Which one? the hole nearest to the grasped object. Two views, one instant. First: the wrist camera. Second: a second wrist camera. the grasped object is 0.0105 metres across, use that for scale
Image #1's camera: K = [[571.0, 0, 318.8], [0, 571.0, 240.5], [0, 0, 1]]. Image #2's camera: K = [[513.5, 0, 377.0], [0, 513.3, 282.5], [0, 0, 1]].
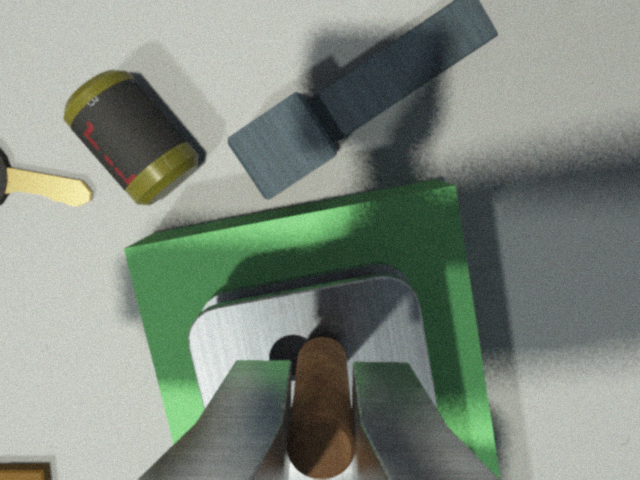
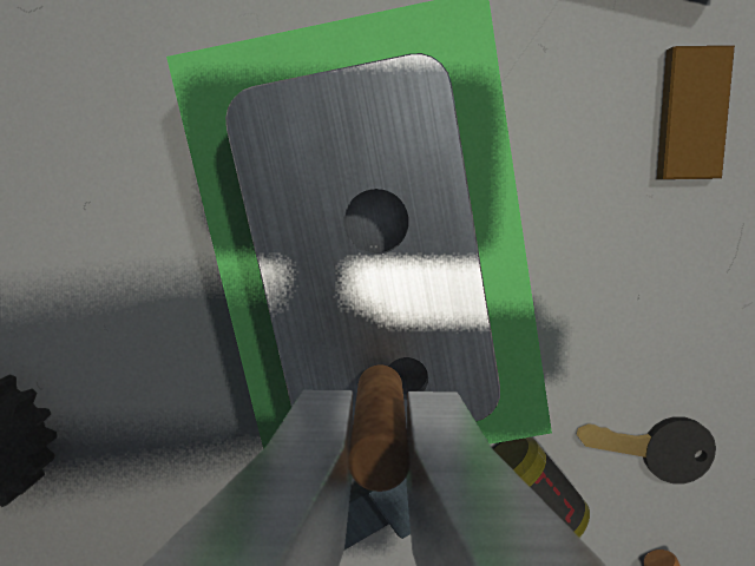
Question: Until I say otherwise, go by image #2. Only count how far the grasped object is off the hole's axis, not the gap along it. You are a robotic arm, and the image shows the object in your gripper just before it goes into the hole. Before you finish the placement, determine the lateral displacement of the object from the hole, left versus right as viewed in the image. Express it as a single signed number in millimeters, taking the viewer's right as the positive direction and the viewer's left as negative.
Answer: -6.4 mm

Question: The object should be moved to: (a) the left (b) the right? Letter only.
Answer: b

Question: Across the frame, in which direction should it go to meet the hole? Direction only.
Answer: right
